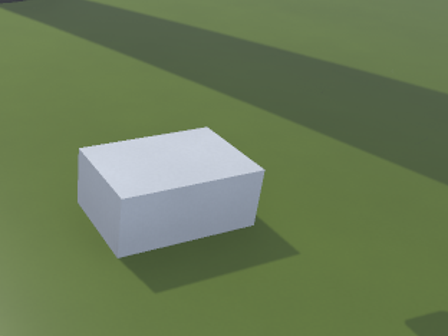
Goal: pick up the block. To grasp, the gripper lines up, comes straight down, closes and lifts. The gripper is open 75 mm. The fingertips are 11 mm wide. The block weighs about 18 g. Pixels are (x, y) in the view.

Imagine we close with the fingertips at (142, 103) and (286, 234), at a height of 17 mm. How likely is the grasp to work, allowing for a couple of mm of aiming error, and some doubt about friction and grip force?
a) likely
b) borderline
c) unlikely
b
